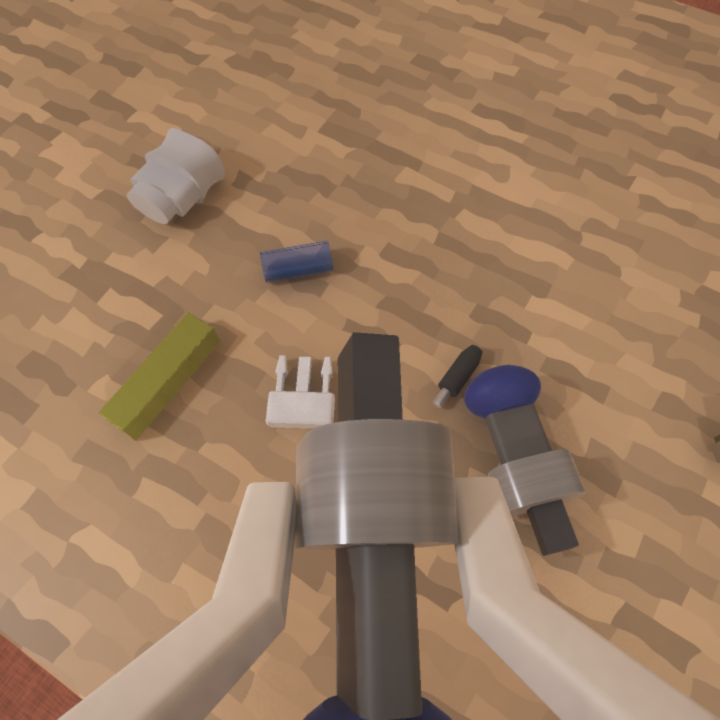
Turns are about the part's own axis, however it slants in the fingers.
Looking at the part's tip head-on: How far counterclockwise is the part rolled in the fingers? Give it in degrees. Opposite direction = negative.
15
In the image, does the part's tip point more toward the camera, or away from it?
Away
